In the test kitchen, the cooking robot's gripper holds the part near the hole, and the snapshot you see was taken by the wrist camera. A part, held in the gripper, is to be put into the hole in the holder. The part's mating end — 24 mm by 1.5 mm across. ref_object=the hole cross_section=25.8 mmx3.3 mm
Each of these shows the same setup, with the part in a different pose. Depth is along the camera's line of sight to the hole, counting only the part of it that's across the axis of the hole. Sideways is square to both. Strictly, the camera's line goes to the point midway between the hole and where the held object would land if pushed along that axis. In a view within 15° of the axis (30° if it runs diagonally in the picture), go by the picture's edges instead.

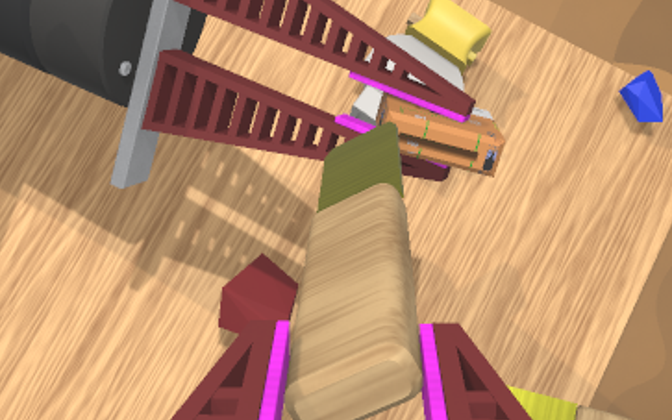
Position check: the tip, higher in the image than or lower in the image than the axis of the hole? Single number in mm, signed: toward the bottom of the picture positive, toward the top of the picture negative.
-4

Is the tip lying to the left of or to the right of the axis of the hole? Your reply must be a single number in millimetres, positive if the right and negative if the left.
-24

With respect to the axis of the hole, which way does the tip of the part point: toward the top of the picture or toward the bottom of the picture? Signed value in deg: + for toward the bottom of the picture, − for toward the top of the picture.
-2

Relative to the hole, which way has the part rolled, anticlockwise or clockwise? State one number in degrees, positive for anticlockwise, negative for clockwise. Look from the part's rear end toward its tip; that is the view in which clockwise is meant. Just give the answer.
42

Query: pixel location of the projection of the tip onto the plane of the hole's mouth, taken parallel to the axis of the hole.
(361, 135)

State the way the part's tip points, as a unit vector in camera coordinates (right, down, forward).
[0.03, -0.39, 0.92]

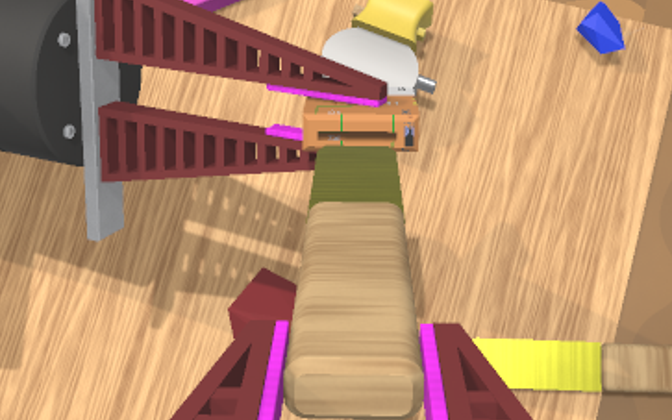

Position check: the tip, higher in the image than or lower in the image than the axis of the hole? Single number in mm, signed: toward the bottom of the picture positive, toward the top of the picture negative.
0

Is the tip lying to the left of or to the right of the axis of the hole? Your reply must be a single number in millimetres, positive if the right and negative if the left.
0

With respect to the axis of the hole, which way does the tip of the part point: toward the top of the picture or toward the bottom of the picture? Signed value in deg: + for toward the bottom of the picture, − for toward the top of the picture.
0

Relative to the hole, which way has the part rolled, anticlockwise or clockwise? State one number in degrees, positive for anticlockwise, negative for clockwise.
0

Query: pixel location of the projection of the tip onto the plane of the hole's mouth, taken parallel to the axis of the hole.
(356, 136)

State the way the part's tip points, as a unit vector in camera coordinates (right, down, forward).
[0.02, -0.36, 0.93]

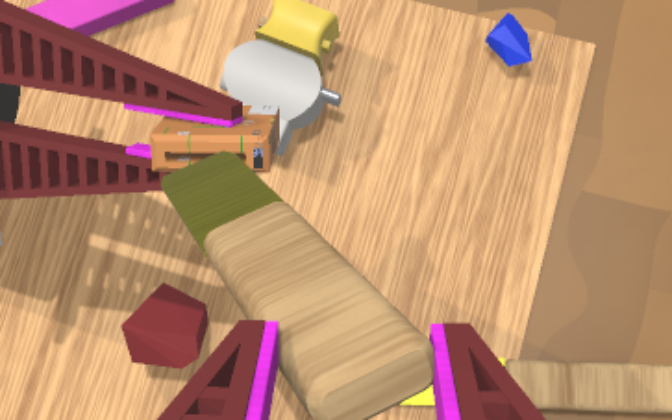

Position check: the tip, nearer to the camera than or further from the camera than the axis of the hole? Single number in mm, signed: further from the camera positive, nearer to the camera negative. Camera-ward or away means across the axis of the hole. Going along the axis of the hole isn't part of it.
-1

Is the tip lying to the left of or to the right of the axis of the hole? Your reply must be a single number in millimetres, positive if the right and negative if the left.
-2

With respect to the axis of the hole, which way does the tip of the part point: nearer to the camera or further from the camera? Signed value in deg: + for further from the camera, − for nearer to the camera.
12

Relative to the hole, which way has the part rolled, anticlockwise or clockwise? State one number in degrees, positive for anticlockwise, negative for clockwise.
19

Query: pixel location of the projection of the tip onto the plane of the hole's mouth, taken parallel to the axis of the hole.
(200, 152)

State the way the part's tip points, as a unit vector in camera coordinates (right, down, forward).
[-0.34, -0.32, 0.89]

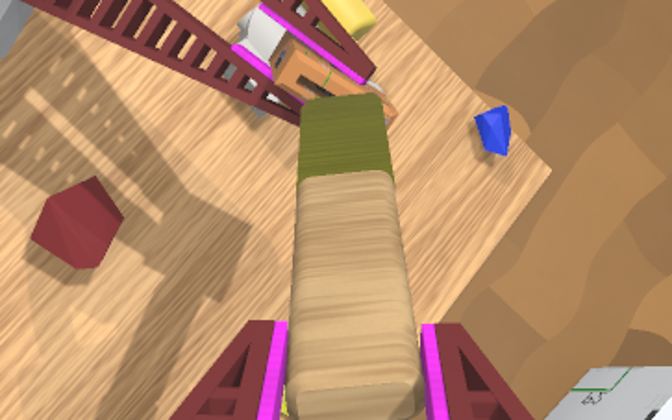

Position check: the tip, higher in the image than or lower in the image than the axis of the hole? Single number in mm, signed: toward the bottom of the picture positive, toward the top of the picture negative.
-1

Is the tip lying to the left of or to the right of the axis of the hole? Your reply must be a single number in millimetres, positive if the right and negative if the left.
2

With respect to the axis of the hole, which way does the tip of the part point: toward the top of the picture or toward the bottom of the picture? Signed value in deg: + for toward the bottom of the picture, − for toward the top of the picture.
-7

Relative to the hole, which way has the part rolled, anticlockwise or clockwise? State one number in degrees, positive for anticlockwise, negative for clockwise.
39

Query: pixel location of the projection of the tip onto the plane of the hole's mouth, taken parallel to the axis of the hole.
(340, 95)

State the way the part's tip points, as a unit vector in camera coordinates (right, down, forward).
[-0.01, -0.47, 0.88]
